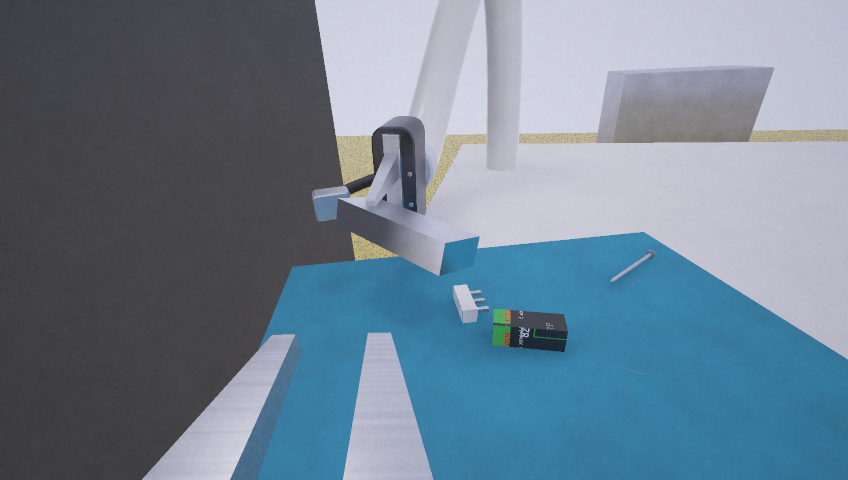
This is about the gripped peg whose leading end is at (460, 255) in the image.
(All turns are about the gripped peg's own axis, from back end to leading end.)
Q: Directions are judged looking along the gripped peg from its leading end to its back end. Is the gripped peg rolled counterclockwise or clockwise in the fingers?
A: clockwise
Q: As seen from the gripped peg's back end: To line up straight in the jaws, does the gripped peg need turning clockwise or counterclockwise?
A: clockwise
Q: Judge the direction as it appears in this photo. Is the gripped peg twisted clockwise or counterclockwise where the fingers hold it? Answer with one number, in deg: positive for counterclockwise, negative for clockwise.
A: -14
